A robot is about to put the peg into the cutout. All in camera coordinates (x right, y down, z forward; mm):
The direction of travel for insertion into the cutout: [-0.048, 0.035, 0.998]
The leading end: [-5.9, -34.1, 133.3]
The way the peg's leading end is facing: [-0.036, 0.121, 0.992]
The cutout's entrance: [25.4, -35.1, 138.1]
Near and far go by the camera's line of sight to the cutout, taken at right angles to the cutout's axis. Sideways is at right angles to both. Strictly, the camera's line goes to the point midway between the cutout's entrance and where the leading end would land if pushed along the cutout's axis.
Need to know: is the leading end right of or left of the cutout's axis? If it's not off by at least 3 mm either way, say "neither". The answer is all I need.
left

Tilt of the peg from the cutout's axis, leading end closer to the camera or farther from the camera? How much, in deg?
closer, 4°

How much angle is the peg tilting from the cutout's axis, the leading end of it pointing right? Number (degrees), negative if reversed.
2

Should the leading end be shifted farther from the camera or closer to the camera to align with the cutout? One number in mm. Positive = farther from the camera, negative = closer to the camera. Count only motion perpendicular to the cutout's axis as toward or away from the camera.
13.1
